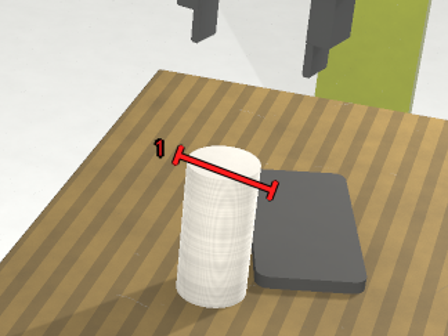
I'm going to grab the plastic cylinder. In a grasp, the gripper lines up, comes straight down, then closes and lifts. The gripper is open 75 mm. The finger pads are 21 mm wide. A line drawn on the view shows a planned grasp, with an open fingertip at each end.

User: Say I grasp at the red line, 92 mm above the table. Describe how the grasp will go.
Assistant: It's held firmly, and lifts cleanly.
